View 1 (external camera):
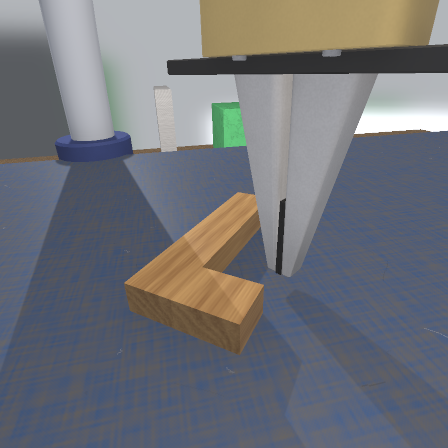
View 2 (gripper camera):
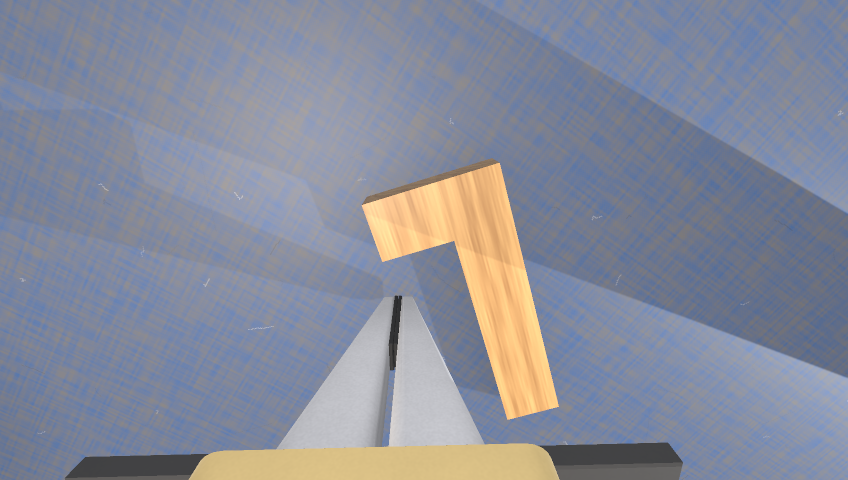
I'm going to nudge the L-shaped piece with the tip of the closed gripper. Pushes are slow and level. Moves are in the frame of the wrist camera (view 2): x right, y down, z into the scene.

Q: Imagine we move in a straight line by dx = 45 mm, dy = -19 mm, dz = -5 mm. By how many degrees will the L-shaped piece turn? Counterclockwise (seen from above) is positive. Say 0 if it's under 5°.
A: -16

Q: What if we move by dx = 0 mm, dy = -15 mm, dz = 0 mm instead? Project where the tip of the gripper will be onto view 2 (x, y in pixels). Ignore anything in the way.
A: (398, 270)

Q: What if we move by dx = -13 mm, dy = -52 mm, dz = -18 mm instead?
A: (362, 177)
